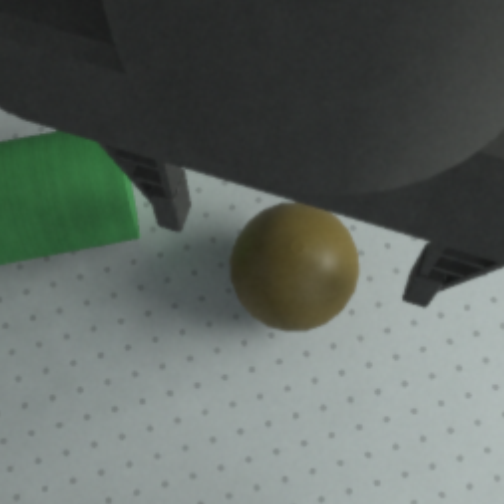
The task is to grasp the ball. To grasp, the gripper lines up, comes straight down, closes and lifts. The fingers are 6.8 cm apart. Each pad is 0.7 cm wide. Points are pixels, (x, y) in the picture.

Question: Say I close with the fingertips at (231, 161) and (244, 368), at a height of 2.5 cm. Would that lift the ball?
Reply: No
